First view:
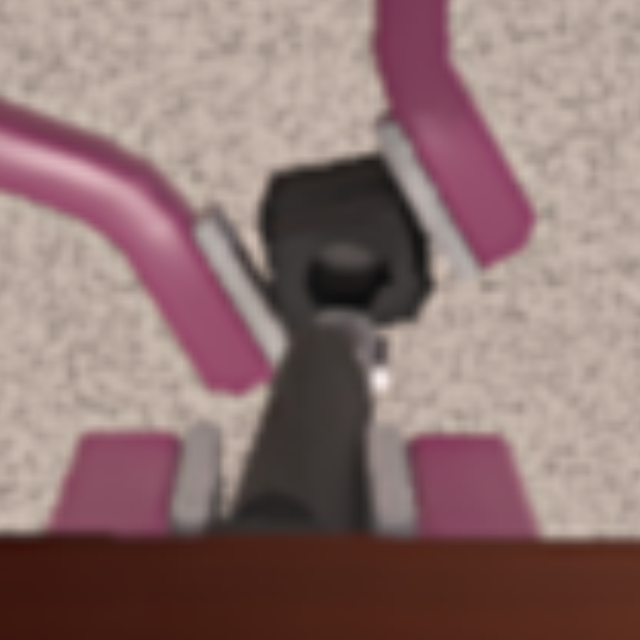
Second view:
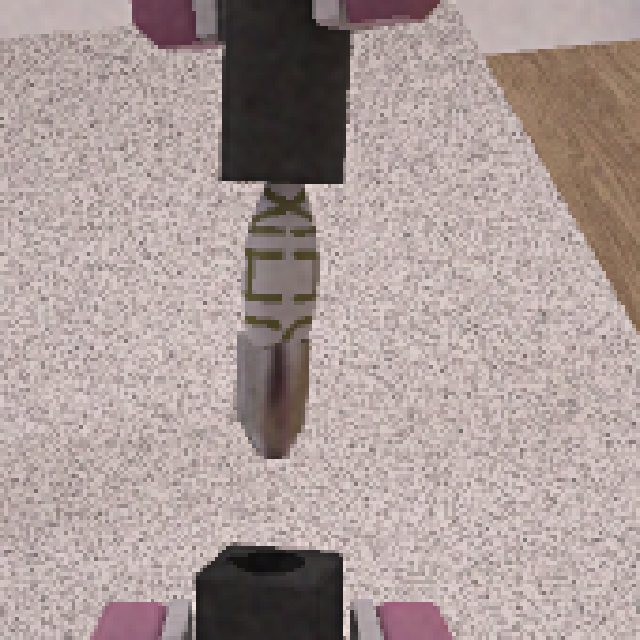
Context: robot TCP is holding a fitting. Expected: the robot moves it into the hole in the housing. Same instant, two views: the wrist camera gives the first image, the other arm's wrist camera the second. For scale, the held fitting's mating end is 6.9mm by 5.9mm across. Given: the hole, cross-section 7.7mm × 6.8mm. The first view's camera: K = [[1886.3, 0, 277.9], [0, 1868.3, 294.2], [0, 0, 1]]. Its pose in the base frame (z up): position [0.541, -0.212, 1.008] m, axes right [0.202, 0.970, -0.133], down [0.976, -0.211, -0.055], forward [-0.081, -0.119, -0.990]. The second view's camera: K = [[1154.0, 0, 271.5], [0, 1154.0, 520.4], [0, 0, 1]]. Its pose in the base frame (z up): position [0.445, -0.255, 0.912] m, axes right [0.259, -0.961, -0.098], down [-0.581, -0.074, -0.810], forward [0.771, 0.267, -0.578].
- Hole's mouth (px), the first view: x=343, y=281
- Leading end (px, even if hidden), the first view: x=344, y=331
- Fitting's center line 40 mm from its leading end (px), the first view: x=299, y=525
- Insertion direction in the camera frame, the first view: [0.05, -0.26, 0.96]
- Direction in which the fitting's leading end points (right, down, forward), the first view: [0.10, -0.28, 0.95]
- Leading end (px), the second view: x=273, y=455
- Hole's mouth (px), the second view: x=270, y=562
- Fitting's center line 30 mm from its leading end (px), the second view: x=287, y=119
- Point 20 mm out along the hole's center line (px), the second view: x=266, y=353
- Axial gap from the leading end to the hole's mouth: 10 mm
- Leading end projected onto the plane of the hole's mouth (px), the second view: x=275, y=557
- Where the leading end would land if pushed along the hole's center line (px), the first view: x=347, y=299

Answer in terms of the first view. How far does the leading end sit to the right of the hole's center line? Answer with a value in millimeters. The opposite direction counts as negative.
0

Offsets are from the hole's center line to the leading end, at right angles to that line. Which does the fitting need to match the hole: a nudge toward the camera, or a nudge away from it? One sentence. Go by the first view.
It needs a nudge toward the camera.

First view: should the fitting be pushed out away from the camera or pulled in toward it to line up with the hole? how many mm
pulled in toward the camera, 2 mm

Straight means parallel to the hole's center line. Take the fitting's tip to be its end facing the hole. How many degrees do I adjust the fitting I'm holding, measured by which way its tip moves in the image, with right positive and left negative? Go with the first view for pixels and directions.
-3°

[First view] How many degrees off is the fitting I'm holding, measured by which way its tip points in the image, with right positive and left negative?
3°

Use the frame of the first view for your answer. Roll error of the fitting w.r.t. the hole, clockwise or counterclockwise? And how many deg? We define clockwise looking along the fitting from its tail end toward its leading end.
Clockwise, 13°

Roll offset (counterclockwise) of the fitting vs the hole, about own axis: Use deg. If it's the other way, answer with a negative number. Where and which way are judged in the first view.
-13
